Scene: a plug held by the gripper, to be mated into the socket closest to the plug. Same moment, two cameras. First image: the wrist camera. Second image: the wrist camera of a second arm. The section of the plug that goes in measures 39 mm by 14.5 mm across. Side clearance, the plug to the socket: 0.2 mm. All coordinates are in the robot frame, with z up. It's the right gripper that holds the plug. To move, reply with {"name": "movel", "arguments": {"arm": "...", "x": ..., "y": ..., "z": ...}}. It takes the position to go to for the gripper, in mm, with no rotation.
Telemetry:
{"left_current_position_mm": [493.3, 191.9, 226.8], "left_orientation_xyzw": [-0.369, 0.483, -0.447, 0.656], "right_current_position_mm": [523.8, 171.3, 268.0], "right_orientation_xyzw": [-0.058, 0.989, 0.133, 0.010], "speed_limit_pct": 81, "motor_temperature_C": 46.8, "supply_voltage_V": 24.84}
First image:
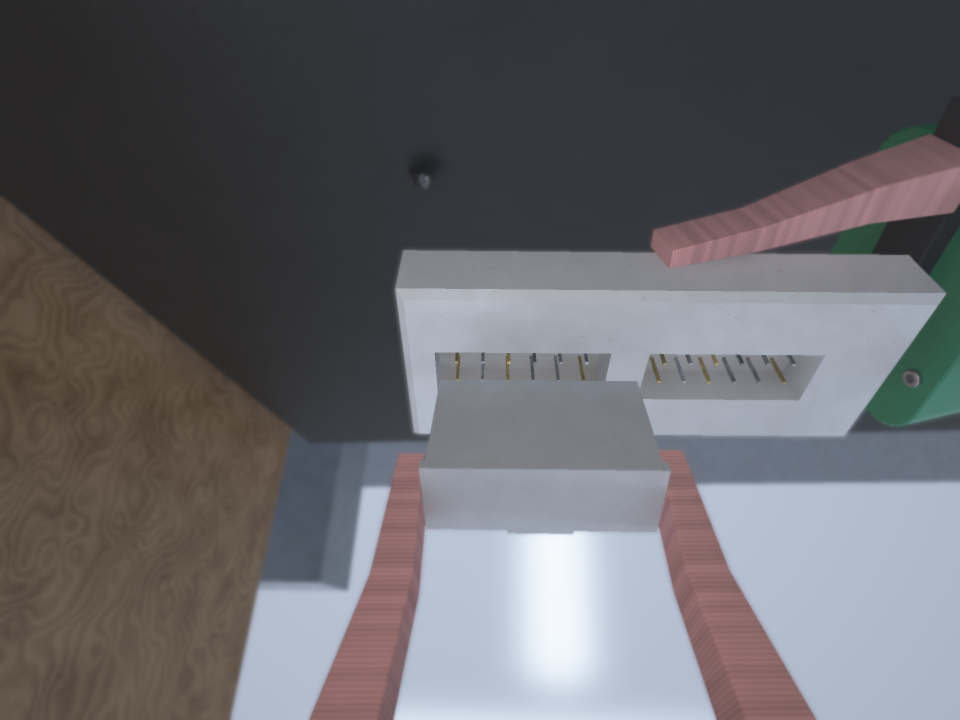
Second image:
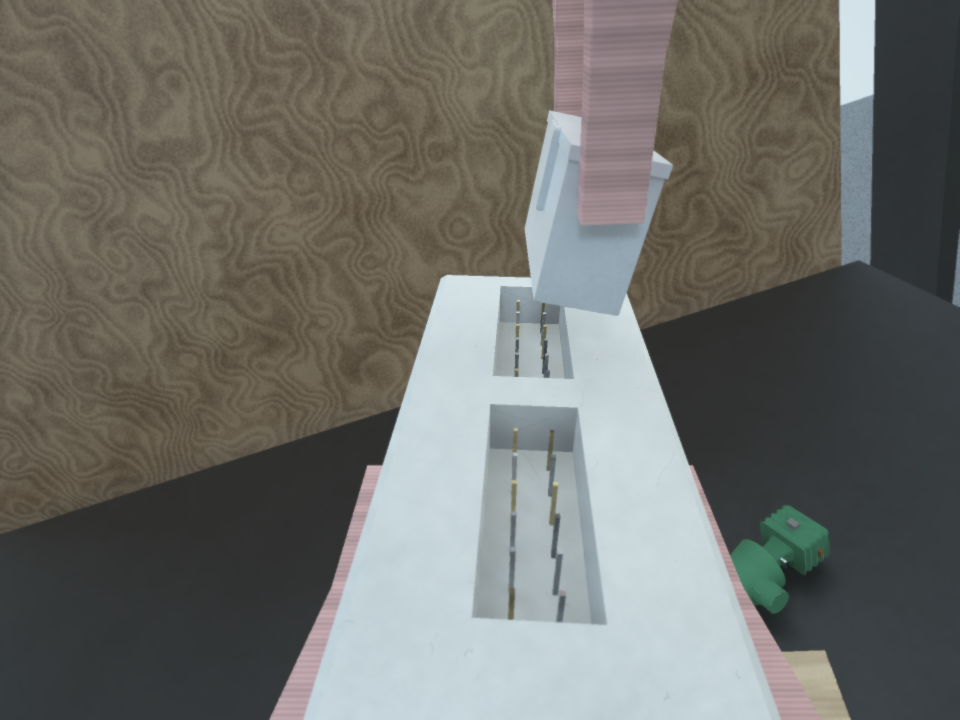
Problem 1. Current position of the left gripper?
[493.3, 191.9, 226.8]
